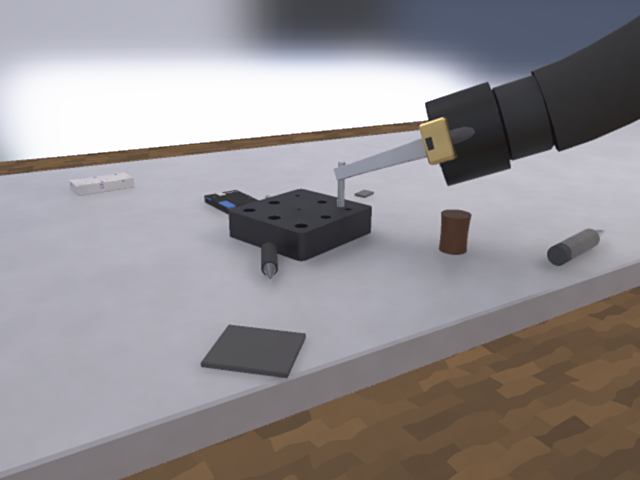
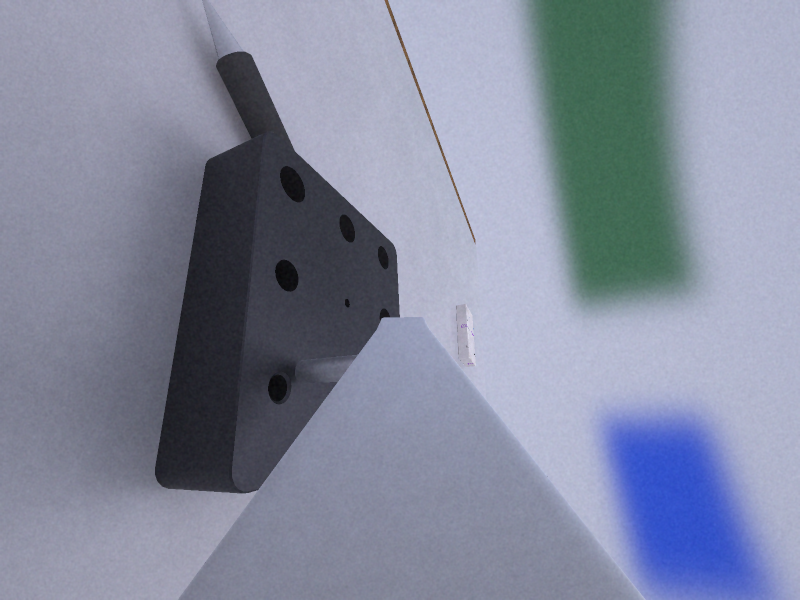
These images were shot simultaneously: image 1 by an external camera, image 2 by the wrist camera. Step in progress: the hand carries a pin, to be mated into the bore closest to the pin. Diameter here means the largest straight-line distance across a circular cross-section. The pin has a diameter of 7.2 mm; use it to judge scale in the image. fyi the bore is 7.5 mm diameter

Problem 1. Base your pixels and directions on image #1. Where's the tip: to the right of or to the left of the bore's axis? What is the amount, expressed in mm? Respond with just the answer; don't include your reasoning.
7.7 mm left

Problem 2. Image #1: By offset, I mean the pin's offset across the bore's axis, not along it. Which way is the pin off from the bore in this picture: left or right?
left

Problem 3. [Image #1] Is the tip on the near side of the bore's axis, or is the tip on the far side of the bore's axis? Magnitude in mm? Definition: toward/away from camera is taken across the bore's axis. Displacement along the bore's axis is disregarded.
0.1 mm to the far side

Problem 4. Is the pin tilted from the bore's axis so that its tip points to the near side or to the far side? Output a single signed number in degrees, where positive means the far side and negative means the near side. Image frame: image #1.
-1

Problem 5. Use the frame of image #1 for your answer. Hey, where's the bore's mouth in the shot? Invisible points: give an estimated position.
x=348, y=208

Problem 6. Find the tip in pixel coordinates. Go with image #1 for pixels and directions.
x=340, y=206

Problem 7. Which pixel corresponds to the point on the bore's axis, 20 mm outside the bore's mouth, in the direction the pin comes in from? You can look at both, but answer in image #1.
x=348, y=189

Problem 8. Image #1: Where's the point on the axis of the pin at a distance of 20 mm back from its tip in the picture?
x=341, y=186

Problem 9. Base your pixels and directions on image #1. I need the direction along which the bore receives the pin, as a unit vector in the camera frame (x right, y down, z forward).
[-0.01, 0.94, 0.35]

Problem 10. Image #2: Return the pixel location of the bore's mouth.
x=280, y=387

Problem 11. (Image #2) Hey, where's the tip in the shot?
x=303, y=371

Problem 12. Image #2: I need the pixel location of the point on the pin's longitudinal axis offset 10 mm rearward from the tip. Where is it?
x=330, y=369

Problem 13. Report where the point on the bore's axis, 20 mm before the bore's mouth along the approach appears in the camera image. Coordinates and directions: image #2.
x=338, y=382

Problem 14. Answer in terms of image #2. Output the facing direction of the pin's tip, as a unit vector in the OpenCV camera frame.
[-0.92, 0.15, 0.37]

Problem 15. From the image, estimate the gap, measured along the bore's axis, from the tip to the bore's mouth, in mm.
2.8

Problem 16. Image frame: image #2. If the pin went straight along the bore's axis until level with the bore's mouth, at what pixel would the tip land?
x=295, y=372

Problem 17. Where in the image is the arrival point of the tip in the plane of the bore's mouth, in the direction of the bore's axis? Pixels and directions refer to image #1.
x=340, y=208
